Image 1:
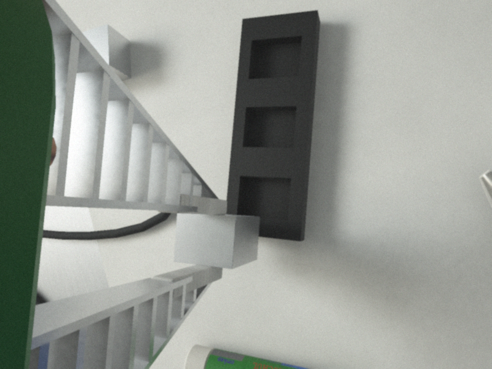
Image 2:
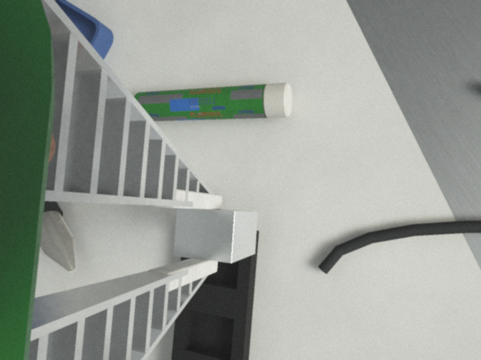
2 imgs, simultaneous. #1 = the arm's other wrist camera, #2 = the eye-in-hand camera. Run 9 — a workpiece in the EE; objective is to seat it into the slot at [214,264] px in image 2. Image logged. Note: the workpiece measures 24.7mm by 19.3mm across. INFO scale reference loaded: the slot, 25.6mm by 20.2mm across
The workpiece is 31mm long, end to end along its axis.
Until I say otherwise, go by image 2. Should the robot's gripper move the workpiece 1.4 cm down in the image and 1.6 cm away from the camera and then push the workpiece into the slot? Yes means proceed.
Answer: Yes. It's already straight, so go ahead.
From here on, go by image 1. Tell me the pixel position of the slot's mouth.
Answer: (263, 197)
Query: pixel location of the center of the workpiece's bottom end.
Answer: (233, 235)
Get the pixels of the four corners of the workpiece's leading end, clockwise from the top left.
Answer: (210, 213), (259, 216), (257, 259), (207, 254)
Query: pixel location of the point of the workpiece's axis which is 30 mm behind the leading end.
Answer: (204, 239)
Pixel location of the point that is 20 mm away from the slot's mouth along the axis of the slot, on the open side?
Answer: (250, 194)
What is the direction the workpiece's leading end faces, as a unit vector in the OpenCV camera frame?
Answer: [0.33, 0.08, 0.94]
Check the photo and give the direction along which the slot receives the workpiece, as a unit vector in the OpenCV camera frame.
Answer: [0.33, 0.08, 0.94]
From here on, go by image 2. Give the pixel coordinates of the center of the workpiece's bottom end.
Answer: (231, 230)
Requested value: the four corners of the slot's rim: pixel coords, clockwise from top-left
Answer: (193, 241), (240, 247), (236, 289), (190, 281)
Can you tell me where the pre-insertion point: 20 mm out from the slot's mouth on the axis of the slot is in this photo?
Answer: (196, 271)
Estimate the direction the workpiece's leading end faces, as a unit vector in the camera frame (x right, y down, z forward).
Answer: [0.33, 0.08, 0.94]
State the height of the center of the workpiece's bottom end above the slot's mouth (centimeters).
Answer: 0.8 cm
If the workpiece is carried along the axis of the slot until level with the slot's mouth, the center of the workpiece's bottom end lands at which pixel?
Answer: (237, 229)
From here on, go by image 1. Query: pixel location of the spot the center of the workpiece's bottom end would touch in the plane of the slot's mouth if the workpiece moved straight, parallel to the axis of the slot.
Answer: (239, 235)
